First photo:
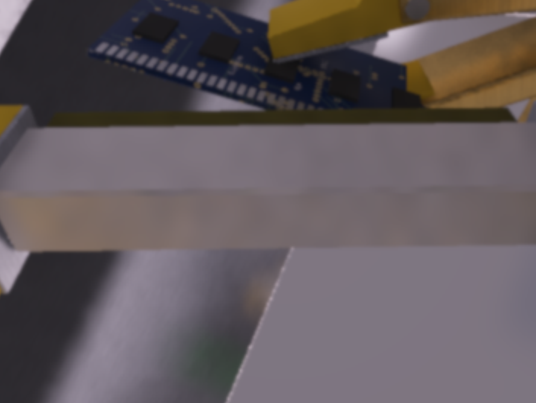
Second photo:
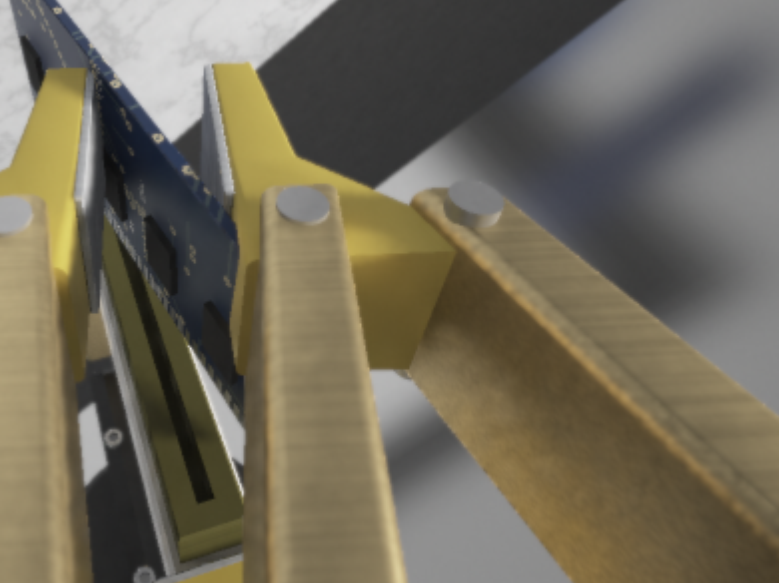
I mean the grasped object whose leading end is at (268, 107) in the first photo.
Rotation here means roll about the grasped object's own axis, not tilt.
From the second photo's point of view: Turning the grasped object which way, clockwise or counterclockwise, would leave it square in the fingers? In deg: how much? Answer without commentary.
Clockwise, 28°
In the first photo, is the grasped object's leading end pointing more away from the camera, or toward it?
Toward
